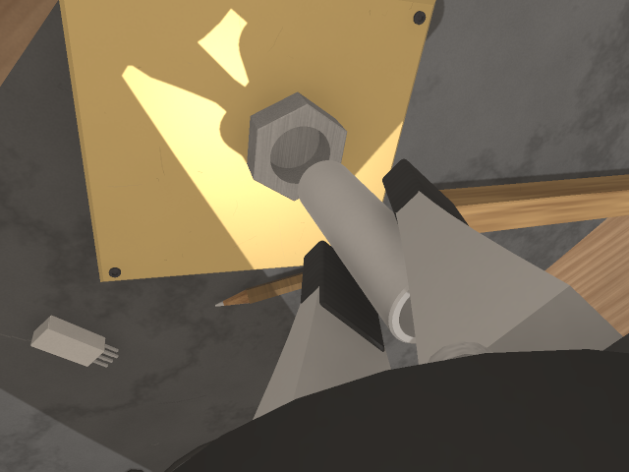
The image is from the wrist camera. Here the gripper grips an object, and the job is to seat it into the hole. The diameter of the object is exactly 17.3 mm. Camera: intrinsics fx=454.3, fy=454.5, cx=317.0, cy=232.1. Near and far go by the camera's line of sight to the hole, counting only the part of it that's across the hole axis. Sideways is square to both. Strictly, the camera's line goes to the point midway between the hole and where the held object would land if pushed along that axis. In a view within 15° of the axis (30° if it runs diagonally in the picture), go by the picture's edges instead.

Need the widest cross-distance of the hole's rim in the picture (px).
62 px
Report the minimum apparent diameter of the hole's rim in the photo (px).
54 px
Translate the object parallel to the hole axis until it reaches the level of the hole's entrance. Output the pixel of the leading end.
(308, 161)
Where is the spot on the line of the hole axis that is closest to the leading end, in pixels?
(317, 181)
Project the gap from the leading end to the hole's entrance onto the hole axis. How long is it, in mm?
18 mm
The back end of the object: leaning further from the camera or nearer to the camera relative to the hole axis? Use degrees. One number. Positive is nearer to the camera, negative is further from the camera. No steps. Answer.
5
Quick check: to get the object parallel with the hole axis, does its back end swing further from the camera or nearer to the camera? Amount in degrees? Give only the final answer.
further, 5°
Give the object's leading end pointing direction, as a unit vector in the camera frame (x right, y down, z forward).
[-0.32, -0.47, 0.83]
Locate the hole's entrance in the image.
(300, 156)
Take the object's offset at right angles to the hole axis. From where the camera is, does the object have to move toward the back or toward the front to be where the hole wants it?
front
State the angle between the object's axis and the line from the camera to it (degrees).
30°
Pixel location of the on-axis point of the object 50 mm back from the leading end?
(402, 277)
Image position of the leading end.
(325, 187)
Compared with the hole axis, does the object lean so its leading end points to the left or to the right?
left
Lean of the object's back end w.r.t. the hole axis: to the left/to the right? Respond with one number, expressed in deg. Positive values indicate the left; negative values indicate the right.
-4
